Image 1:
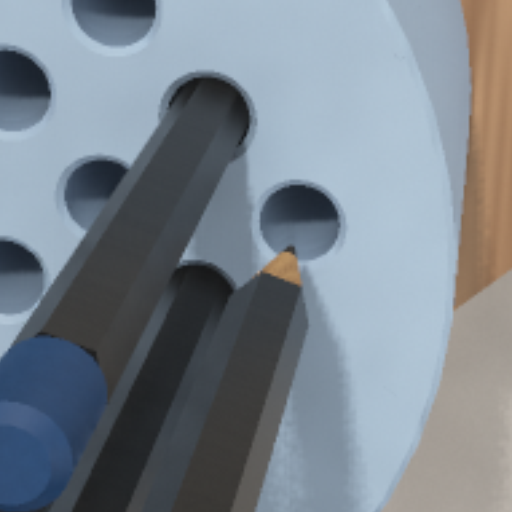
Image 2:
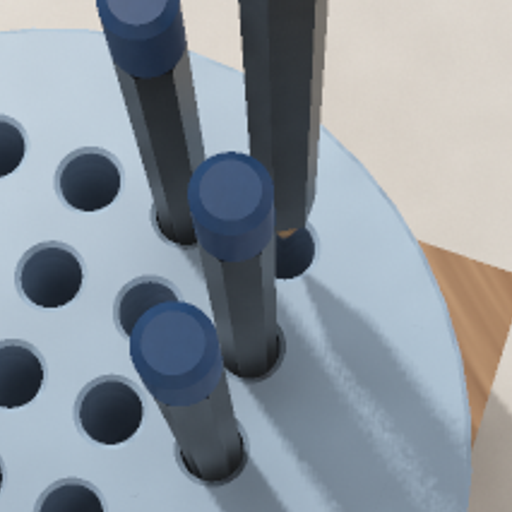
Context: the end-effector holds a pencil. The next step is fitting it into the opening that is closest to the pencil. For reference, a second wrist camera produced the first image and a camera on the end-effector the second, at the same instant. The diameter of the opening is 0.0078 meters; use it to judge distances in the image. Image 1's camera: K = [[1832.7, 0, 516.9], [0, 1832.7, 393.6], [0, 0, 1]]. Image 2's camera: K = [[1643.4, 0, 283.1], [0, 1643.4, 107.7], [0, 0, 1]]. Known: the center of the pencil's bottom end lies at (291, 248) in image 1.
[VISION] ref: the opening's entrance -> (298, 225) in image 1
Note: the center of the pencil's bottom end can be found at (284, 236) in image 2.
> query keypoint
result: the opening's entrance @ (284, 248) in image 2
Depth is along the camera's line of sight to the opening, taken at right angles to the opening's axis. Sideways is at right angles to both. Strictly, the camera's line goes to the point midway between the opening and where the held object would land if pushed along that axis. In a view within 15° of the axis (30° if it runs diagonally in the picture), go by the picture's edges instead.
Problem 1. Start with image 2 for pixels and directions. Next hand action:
It's lined up and straight, so slide it straight in.
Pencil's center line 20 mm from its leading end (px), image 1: (263, 327)
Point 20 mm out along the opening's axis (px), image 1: (273, 299)
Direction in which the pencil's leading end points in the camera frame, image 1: [0.00, -0.40, 0.91]
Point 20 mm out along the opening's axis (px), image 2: (284, 208)
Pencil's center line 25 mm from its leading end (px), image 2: (284, 182)
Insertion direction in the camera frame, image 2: [0.00, 0.31, 0.95]
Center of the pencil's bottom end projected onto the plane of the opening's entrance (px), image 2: (284, 248)
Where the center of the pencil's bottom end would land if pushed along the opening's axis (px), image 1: (298, 226)
